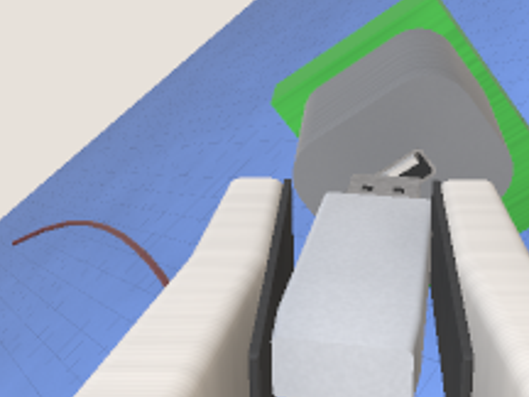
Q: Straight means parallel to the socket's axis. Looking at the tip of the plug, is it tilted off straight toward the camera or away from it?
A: Away
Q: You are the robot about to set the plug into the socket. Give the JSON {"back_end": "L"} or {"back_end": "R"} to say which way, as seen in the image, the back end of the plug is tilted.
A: {"back_end": "L"}
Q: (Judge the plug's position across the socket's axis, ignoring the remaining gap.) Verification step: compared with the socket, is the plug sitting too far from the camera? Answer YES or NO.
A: NO
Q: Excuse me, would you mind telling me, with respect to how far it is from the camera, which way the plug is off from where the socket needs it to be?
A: Too near the camera
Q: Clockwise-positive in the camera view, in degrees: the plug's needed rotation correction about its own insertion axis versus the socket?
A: -35°
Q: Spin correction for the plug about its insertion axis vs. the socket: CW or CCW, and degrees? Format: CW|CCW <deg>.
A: CCW 35
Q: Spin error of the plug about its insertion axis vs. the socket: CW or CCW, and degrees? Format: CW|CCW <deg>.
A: CW 35
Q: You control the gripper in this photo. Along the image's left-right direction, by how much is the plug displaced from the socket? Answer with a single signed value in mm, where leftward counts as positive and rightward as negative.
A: +2 mm
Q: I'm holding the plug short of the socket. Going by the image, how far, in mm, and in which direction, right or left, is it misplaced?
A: 2 mm, left
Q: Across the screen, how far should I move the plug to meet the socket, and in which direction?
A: 2 mm to the right
